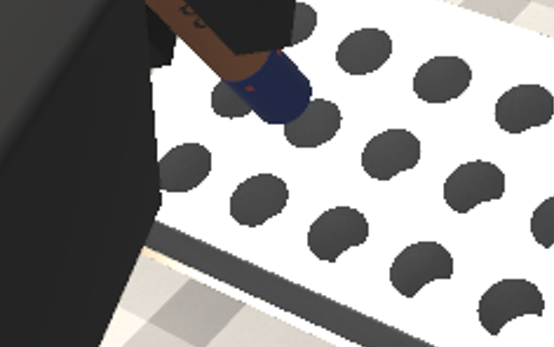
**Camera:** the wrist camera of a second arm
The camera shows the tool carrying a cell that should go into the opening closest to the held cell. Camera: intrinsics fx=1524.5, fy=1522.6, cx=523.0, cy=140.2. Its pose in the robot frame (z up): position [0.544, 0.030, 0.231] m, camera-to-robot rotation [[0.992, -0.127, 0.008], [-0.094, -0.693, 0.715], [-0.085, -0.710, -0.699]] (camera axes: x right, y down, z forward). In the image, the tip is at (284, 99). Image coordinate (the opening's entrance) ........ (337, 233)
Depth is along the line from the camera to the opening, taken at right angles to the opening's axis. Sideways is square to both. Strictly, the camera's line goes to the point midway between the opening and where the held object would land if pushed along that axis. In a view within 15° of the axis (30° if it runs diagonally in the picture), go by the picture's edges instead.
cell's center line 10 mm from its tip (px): (256, 69)
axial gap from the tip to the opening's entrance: 39.1 mm
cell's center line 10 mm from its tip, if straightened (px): (264, 63)
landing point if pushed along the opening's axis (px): (352, 218)
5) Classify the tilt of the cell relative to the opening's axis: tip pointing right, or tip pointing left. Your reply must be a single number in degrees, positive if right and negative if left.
9
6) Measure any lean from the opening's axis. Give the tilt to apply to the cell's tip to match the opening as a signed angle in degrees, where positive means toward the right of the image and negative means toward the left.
-9°
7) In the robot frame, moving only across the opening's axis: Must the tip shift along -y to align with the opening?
yes
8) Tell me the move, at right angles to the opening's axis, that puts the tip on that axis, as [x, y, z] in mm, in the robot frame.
[-3.0, -2.7, -0.9]
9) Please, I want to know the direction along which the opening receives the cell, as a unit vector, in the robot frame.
[0.14, 0.18, -0.97]
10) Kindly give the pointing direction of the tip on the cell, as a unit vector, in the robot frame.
[0.27, 0.25, -0.93]
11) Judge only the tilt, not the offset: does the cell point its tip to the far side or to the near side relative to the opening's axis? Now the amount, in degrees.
far side, 1 degree
